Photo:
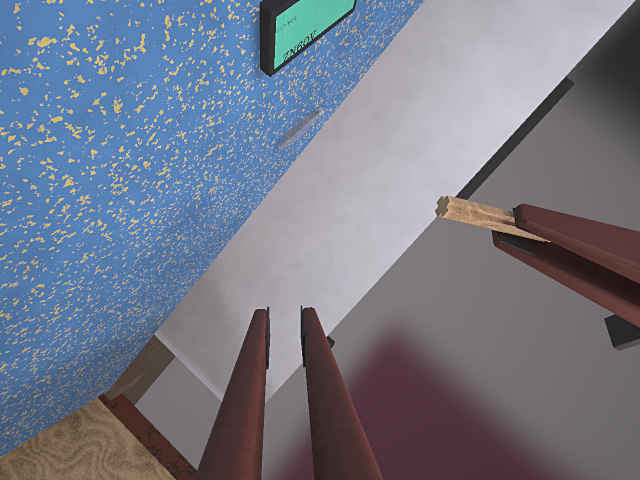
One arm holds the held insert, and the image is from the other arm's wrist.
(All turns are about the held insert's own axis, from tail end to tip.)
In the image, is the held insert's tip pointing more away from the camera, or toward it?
Toward
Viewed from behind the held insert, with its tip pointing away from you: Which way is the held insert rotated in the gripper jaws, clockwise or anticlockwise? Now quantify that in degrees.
Clockwise, 7 deg
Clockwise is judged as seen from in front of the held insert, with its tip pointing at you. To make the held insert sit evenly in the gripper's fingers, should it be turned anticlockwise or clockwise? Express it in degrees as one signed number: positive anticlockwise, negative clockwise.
-7
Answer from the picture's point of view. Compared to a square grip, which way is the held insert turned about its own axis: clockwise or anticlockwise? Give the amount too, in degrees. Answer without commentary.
Anticlockwise, 7 deg
